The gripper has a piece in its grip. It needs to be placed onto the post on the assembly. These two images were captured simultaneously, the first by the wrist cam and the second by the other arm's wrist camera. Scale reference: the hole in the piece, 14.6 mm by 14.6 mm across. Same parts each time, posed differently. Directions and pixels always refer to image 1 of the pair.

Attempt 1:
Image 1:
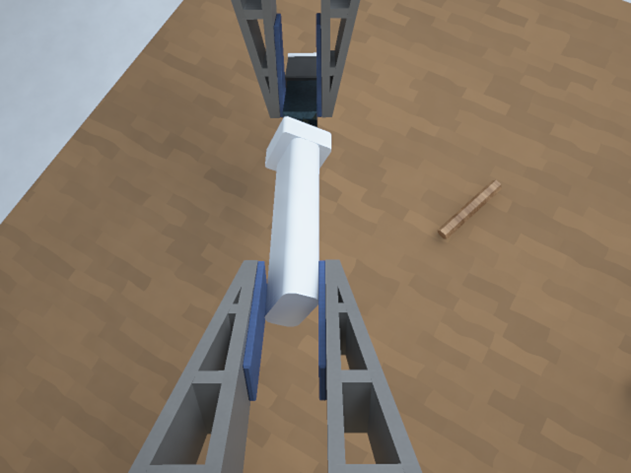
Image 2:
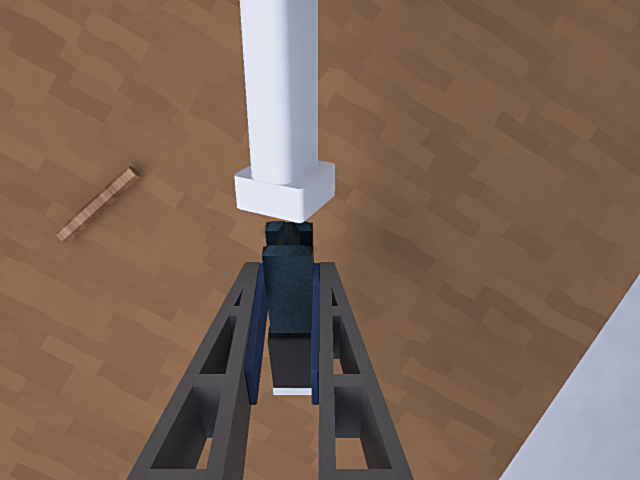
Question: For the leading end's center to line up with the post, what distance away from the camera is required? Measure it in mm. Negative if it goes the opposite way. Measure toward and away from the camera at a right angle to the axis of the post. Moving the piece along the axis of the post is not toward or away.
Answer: 0
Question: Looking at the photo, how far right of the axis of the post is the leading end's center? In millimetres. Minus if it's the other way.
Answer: 0
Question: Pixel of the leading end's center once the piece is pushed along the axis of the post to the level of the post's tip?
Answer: (299, 129)
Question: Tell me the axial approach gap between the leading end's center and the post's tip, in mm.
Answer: 11 mm

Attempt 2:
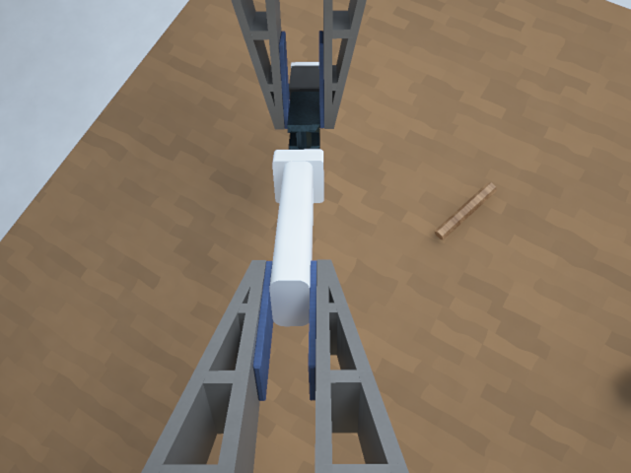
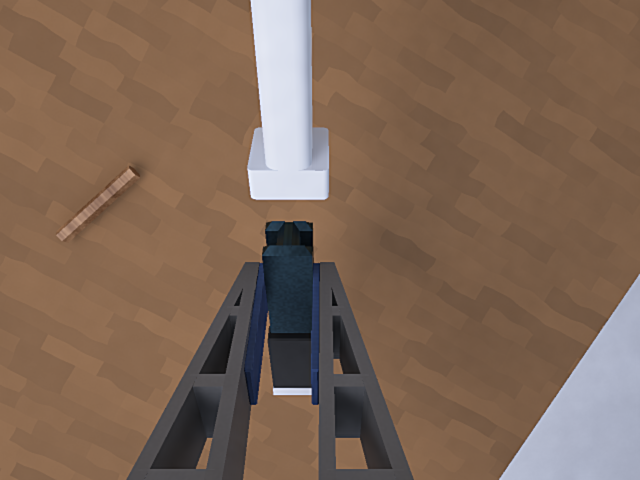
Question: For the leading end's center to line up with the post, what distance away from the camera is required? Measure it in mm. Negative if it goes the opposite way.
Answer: -4
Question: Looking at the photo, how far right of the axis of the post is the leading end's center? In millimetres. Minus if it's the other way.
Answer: -1
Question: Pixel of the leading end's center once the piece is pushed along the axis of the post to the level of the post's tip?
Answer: (300, 150)
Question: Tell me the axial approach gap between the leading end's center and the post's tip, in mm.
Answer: 16 mm
